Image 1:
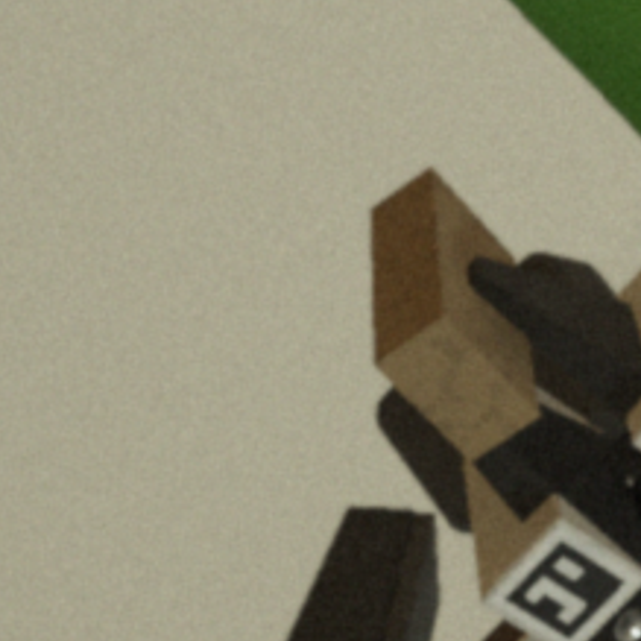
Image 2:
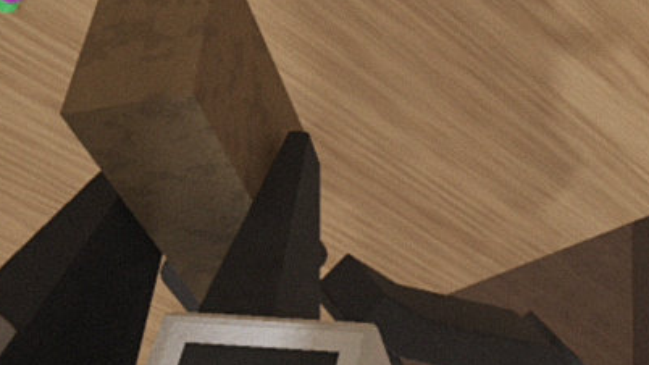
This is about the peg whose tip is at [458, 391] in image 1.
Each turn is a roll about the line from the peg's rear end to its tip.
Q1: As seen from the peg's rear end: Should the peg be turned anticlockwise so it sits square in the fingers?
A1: no
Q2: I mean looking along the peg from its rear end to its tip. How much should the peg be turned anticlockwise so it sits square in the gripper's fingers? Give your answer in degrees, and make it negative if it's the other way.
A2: -12
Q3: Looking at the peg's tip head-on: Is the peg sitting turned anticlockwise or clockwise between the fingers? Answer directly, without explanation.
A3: clockwise
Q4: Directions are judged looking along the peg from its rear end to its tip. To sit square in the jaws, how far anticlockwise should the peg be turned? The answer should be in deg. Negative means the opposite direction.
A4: -12
